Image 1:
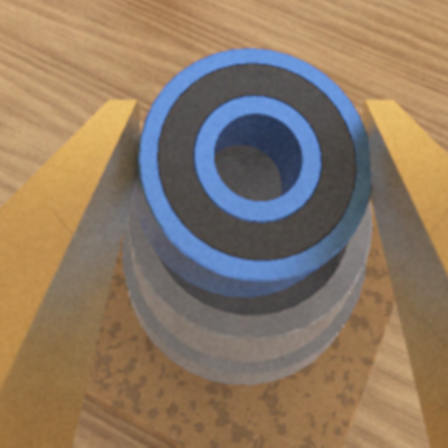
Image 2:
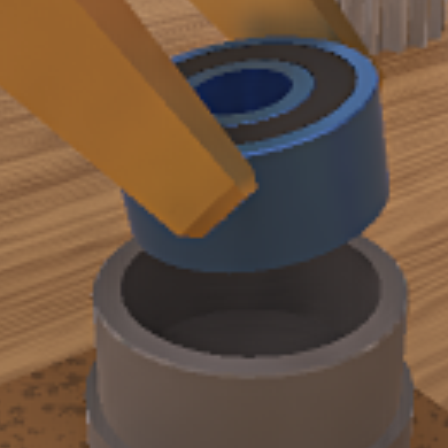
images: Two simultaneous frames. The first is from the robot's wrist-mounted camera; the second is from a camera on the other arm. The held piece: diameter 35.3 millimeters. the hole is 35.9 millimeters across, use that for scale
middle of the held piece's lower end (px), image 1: (241,184)
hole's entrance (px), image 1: (250,210)
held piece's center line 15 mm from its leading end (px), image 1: (257,158)
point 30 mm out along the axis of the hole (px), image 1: (263,136)
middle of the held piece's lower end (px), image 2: (259,199)
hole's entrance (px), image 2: (251,282)
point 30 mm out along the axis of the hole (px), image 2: (253,78)
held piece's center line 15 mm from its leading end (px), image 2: (241,98)
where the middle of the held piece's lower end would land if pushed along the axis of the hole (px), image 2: (258,275)
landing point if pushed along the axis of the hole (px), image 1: (238,210)

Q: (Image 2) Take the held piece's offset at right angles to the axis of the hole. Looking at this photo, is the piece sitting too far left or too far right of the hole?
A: It's sitting too far right.

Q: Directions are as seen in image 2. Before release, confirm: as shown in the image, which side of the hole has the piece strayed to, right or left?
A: Right

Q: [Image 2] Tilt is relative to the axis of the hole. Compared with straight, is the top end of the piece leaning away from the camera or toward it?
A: Toward

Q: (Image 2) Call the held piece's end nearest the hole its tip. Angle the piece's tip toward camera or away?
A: toward
